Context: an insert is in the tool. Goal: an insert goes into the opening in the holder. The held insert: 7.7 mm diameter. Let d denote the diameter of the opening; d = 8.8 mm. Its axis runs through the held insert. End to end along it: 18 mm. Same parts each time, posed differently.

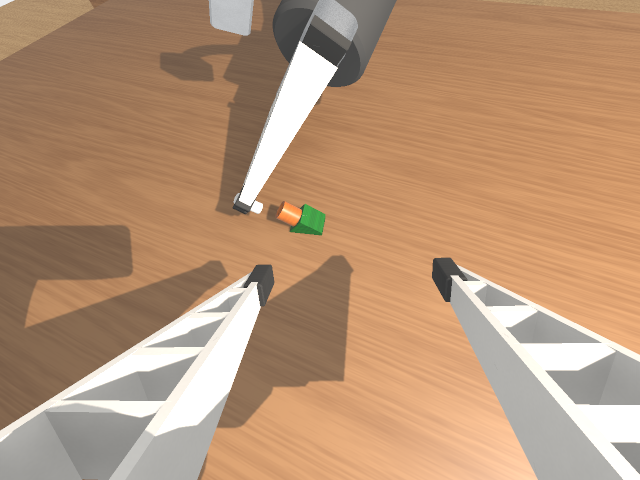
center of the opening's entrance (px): (280, 209)

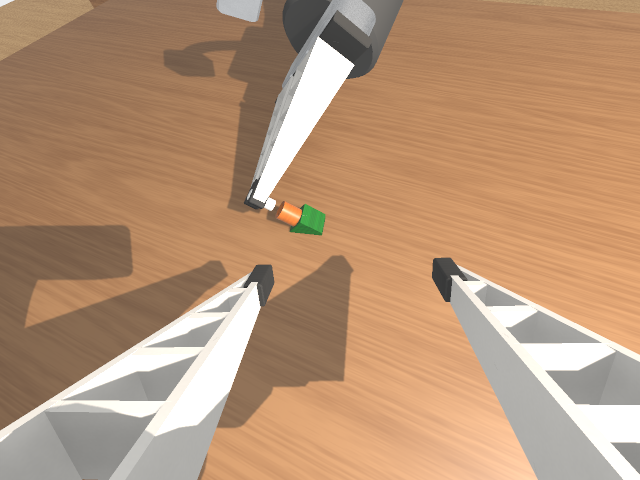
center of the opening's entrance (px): (280, 209)

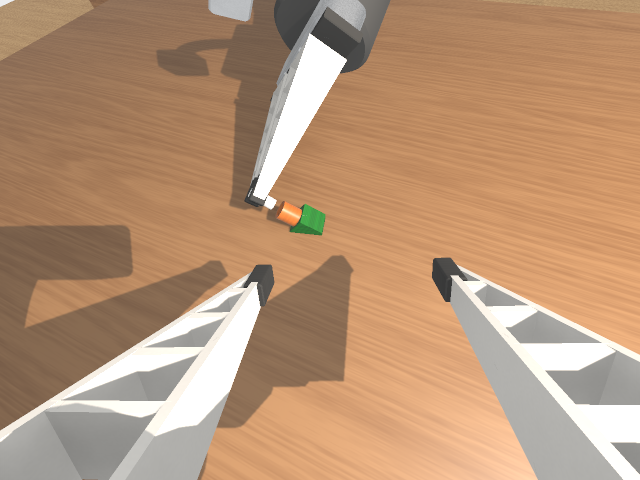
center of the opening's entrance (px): (280, 209)

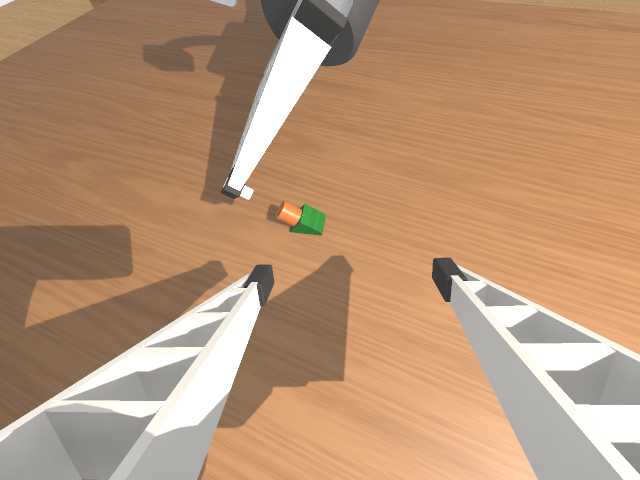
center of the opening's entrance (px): (280, 209)

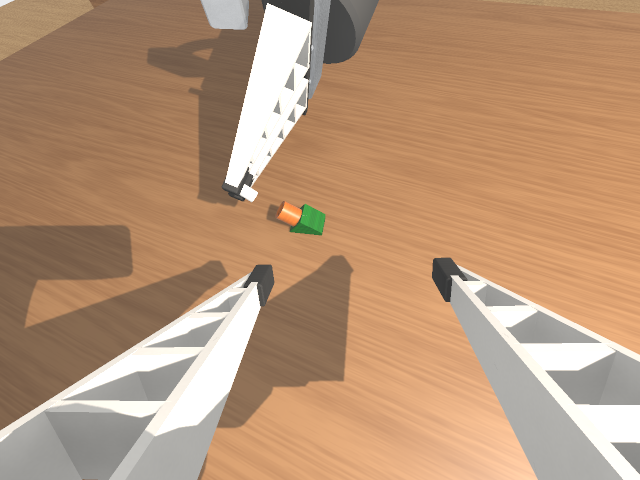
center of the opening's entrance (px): (280, 209)

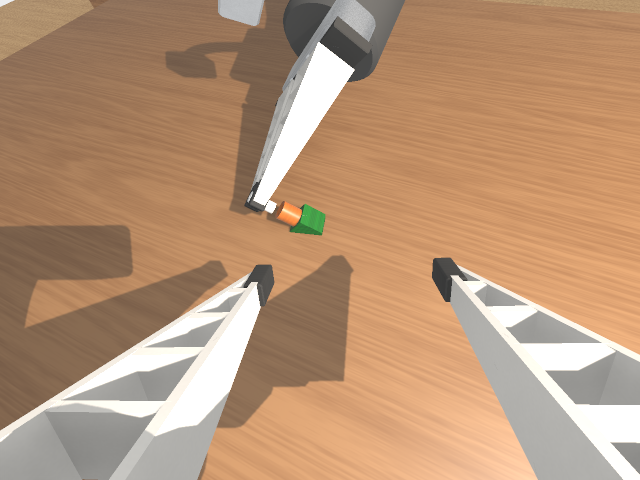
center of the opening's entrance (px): (280, 209)

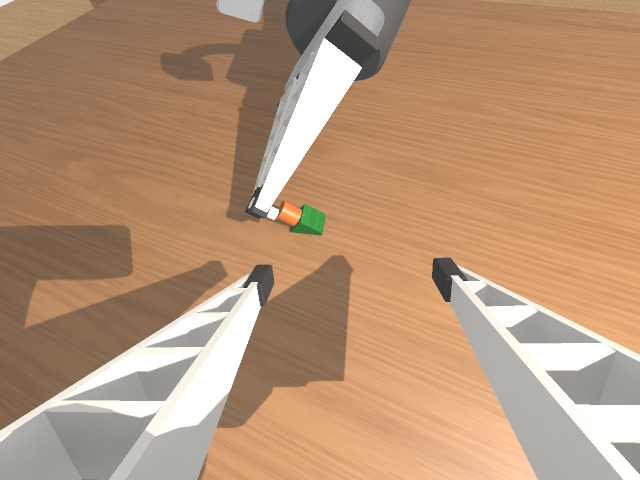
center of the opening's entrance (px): (280, 209)

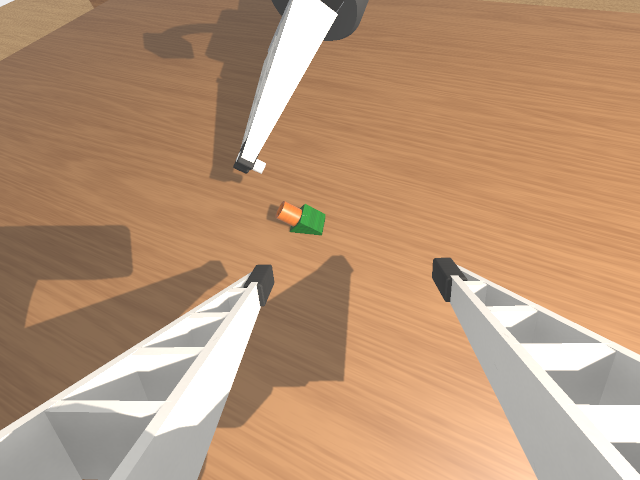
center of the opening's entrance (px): (280, 209)
